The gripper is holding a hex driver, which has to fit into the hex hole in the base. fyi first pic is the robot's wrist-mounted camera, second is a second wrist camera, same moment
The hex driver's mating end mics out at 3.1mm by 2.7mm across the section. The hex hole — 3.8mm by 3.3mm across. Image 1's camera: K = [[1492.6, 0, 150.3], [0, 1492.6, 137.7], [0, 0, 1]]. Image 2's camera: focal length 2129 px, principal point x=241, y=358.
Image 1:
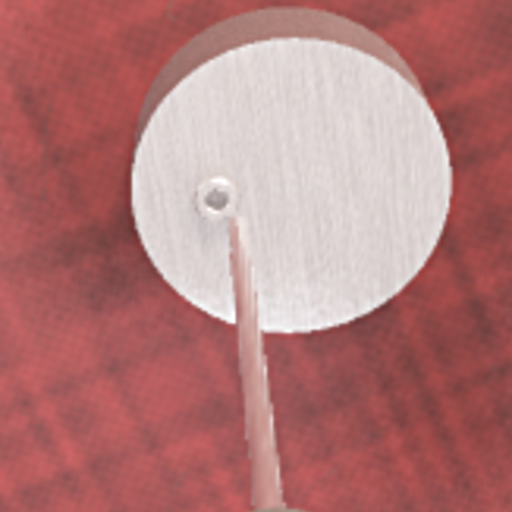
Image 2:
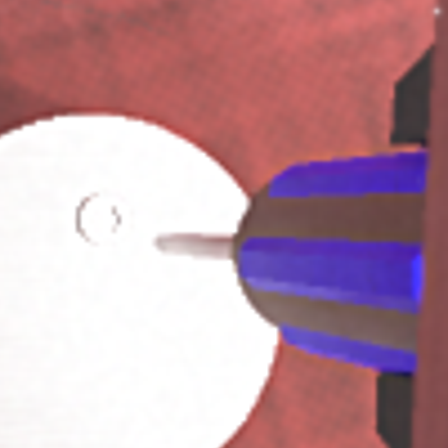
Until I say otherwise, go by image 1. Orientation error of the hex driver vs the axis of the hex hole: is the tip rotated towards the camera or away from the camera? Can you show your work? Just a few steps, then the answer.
If it were straight, the hex driver would be seen about 24° from end-on
It's seen about 26° from end-on
Its rear end leans 26 - 24 = 2° away from the camera, so its tip points towards the camera
Answer: towards

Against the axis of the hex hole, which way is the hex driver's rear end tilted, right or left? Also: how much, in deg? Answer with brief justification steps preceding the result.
Tip at x=237, y=224
50 mm back along its center line: x=258, y=417
If it were straight, that would be at x=253, y=406
The difference has a component of 4.2 px right
At about 8.9 px/mm, that's 4.2 / 8.9 = 0.5 mm
Its rear end leans asin(0.5 / 50) = 1° that way, so its tip points left
Answer: right, 1°

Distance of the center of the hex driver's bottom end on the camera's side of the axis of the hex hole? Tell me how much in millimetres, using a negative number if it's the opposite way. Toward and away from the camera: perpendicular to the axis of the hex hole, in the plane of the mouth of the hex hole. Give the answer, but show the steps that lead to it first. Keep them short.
Tip at x=237, y=224, hex hole at x=216, y=201
Gap along the axis ≈ 17.7 mm
Pushed straight in, it lands at x=233, y=177
Its miss has a component of 22.7 px towards the camera
Scale that way ≈ 5.94 px/mm
Offset = 22.7 / 5.94 = 3.8 mm
Answer: 3.8

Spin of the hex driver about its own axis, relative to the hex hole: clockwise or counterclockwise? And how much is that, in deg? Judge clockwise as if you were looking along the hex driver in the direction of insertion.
Unclear from this view: probably between 34° clockwise and 7° counterclockwise. I'd look again from closer, or from another side.
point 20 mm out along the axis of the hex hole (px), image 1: x=220, y=256
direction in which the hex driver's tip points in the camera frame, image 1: [0.01, -0.38, 0.92]
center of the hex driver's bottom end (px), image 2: x=162, y=243
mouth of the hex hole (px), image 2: x=107, y=219
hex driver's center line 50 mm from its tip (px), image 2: x=250, y=249
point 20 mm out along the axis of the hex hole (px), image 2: x=136, y=218
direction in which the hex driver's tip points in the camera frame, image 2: [-0.21, -0.06, 0.98]
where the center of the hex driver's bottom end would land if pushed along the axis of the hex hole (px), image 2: x=135, y=242

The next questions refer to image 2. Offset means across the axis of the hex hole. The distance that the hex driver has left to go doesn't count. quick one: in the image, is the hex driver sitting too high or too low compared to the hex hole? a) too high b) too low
b

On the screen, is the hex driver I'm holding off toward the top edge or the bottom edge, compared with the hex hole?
bottom
